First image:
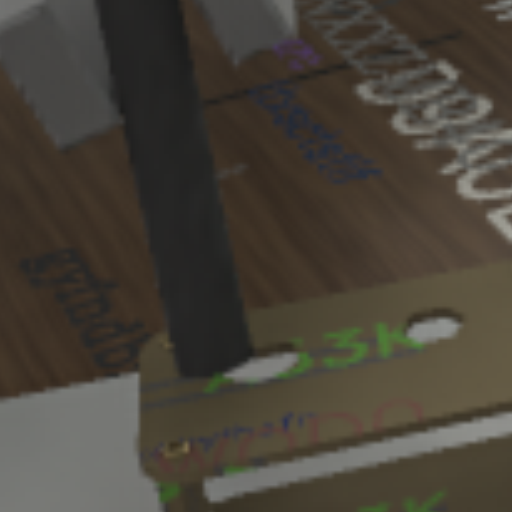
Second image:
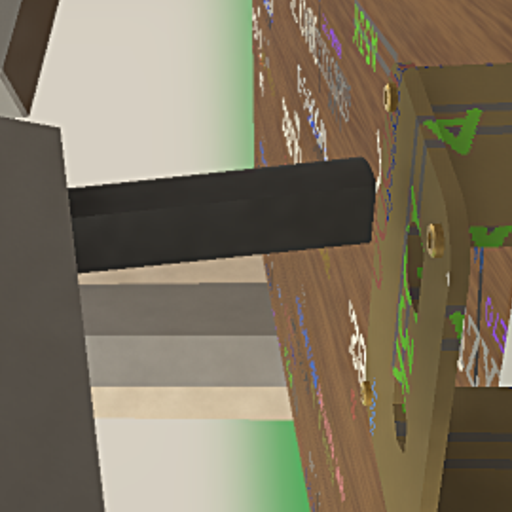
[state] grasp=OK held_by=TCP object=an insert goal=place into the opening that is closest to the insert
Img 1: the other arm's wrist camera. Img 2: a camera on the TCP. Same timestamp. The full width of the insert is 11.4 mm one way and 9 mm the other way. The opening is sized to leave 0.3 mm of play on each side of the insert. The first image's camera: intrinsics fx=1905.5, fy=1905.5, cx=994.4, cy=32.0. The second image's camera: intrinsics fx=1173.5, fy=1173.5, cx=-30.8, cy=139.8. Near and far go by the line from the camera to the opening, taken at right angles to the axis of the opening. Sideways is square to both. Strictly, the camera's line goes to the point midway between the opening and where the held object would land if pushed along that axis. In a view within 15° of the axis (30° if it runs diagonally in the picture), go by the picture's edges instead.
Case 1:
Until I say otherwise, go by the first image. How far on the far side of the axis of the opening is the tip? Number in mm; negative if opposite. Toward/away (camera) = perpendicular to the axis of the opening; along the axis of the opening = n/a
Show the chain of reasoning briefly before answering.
The first image: tip at [215, 361], opening at [260, 359]
The second image: tip at [365, 199], opening at [415, 268]
Let g be the gap along the axis, d the offset away from the first image's camera, and s the offset to the right in the first image
s ≈ -6.6 mm
In the first image it looks 1.3 mm out along the axis: 0.85 g + 0.53 d + 0.01 s = 1.3
In the second image it looks 5.6 mm out along the axis: 0.98 g - 0.14 d + 0.11 s = 5.6
Solving: g = 5.6 mm, d = -6.3 mm
So: -6.3

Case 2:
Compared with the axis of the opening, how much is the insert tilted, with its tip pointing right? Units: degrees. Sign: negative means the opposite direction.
0

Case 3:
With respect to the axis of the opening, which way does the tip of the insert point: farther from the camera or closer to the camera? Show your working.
If it were straight, the insert would be seen about 58° from end-on
It's seen about 67° from end-on
Its back end leans 67 - 58 = 9° farther from the camera, so its tip points closer to the camera
So: closer

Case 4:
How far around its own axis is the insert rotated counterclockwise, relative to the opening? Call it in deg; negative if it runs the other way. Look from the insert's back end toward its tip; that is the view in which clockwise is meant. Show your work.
Across its tip, its midline runs from [176, 369] to [253, 352]
Matched to the opening, that would run from [176, 369] to [253, 352]
So it's rolled about 0°
So: 0

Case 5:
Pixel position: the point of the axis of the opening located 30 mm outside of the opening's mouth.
[228, 198]

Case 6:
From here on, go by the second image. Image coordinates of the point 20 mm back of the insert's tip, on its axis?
[213, 216]

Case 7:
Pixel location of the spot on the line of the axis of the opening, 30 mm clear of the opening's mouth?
[178, 271]

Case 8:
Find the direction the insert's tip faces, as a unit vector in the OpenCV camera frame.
[0.99, -0.11, -0.03]

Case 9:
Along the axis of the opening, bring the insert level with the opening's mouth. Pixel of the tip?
[410, 198]

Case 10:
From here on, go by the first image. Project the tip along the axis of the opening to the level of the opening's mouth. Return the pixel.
[221, 390]
